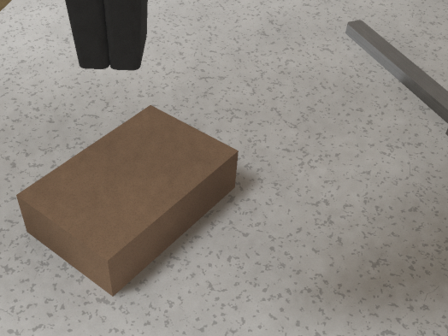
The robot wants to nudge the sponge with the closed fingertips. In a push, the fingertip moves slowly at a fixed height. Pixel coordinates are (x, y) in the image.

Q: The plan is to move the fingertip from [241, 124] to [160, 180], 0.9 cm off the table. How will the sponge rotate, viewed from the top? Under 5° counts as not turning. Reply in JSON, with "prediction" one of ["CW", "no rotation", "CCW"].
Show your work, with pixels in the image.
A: In the image, it goes mostly left.
The center of mass is at [133, 191]. Projected to the push's height, it's at [134, 198].
The push's line passes through the center of mass.
Pushing left, through the center of mass, slides it with almost no turn.
Answer: {"prediction": "no rotation"}
